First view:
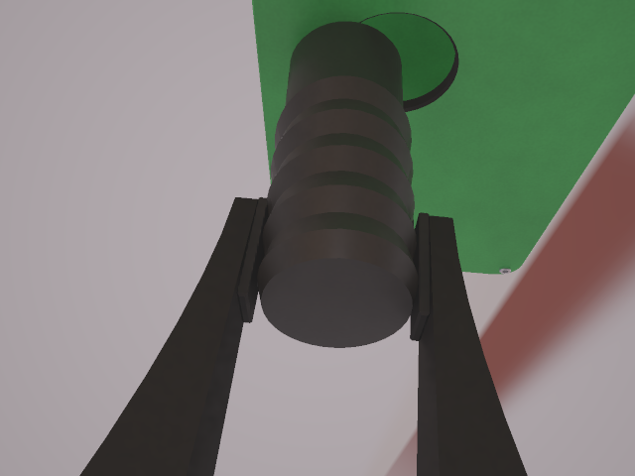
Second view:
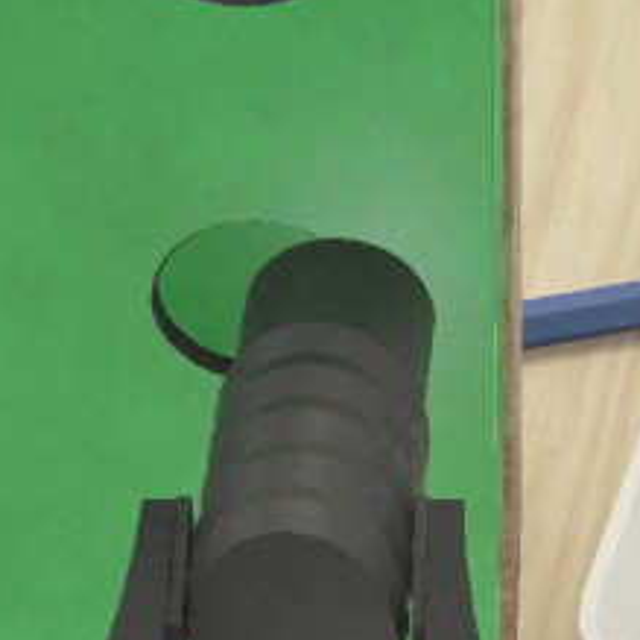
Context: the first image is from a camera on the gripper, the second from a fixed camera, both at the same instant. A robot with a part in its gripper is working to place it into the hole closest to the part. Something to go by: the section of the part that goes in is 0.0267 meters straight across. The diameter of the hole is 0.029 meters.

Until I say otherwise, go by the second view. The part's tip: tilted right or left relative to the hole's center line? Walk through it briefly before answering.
Tip at (341, 306)
50 mm back along its center line: (304, 559)
If it were straight, that would be at (319, 561)
The difference has a component of 15.2 px left
At about 7.63 px/mm, that's 15.2 / 7.63 = 2.0 mm
Its back end leans asin(2.0 / 50) = 2° that way, so its tip points right
=> Right
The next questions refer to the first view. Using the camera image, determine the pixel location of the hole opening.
(394, 67)
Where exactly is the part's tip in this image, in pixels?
(345, 66)
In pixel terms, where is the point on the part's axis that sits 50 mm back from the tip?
(338, 243)
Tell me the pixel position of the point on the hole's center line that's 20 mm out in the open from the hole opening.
(392, 128)
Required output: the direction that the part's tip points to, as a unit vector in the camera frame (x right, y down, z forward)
[0.05, -0.85, 0.53]
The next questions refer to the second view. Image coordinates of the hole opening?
(258, 303)
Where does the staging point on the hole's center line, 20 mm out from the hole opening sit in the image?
(248, 400)
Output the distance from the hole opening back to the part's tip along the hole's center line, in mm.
0.7 mm
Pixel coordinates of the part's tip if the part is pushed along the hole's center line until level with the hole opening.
(341, 303)
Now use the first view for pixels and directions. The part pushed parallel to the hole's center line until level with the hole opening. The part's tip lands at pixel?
(345, 64)
